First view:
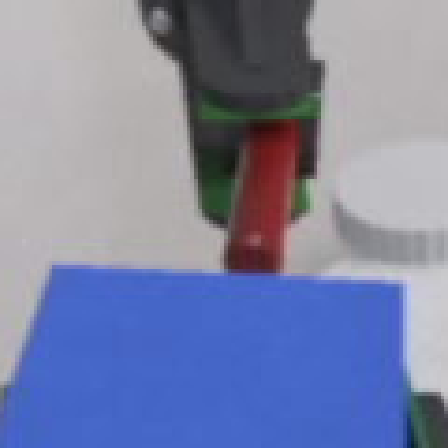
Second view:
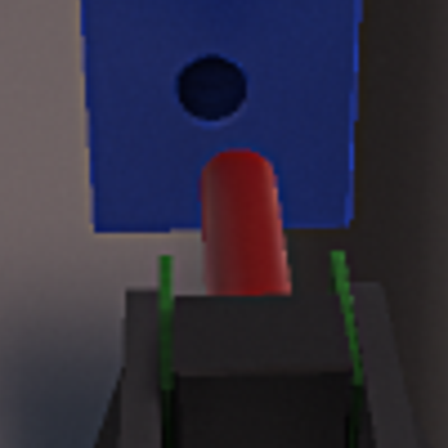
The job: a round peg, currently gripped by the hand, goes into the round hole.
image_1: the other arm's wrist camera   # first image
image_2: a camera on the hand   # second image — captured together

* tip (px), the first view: (251, 265)
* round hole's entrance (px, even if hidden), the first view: (227, 393)
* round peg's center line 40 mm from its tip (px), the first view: (272, 127)
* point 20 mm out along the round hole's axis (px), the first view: (241, 301)
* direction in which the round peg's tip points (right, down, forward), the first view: [-0.16, 0.67, -0.73]
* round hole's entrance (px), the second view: (212, 91)
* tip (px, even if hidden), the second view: (237, 178)
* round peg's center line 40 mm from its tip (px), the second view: (256, 380)
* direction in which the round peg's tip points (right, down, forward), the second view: [0.01, -0.54, 0.84]
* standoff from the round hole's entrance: 25.9 mm
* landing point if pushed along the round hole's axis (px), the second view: (227, 84)
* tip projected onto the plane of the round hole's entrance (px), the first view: (234, 382)
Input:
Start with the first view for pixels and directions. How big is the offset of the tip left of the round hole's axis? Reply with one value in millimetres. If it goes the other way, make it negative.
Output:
-0.6
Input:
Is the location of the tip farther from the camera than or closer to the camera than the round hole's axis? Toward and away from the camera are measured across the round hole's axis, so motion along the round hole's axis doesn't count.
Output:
closer
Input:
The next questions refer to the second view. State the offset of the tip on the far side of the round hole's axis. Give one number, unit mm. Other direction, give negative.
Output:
-0.7
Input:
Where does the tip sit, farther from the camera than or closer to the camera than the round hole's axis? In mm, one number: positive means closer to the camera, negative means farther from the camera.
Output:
0.7
